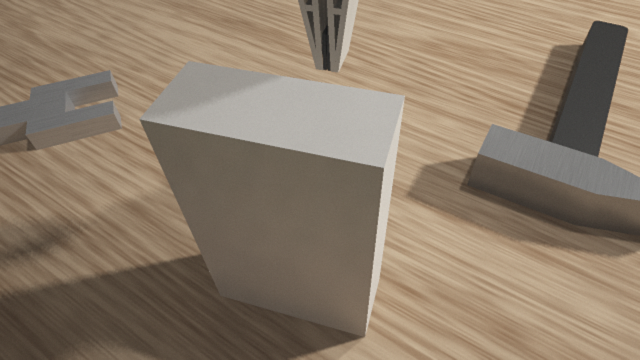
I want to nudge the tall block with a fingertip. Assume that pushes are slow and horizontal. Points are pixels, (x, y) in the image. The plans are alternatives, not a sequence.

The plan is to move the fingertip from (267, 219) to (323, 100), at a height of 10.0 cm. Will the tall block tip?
Yes

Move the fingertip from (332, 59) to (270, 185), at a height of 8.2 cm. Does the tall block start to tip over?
Yes.
